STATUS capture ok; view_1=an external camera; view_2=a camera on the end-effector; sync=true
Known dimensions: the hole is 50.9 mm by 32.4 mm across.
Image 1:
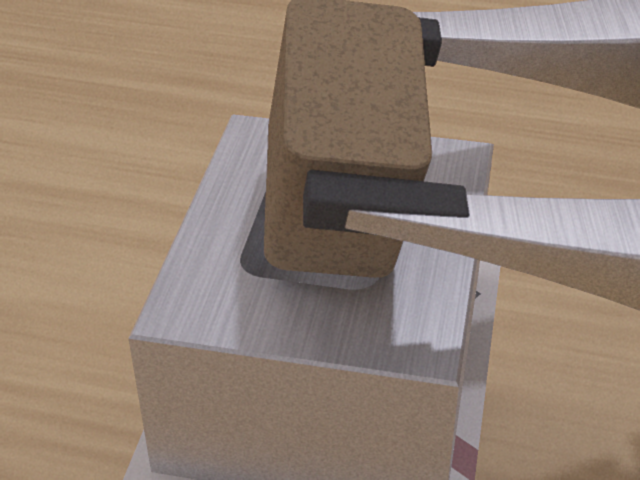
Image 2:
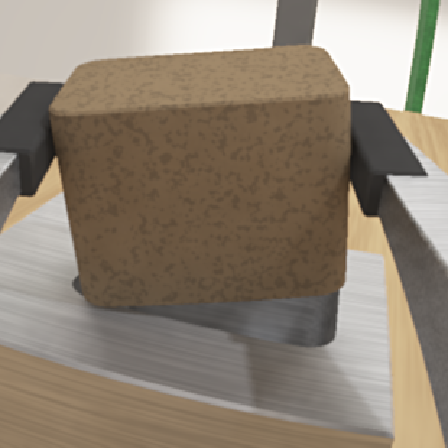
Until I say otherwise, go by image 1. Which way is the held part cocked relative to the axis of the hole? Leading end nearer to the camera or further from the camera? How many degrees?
11° further
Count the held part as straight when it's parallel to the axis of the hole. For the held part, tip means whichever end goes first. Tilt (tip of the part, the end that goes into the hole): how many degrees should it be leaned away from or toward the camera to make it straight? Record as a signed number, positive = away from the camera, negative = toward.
-11°
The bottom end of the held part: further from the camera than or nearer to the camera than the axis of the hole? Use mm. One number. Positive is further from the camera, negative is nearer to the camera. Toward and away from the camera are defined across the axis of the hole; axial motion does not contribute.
-0.5
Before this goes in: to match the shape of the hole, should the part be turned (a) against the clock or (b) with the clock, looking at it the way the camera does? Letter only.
b
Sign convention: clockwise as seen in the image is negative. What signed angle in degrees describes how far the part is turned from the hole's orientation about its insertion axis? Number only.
13
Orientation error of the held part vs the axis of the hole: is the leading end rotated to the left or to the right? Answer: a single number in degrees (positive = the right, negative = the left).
-9
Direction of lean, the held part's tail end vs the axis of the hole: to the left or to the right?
right
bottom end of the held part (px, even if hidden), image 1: (329, 191)
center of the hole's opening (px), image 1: (326, 211)
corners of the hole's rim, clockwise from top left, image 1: (284, 142), (408, 156), (376, 293), (233, 273)
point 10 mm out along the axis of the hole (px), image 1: (326, 178)
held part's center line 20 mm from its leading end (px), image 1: (343, 133)
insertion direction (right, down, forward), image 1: [0.01, 0.76, 0.65]
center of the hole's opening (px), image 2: (212, 285)
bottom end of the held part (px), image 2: (214, 258)
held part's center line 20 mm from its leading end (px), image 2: (206, 166)
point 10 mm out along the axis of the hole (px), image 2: (219, 240)
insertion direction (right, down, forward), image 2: [-0.11, 0.97, 0.20]
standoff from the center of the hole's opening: 6.5 mm
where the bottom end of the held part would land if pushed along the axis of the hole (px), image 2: (209, 286)
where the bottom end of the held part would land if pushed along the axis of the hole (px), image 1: (329, 213)
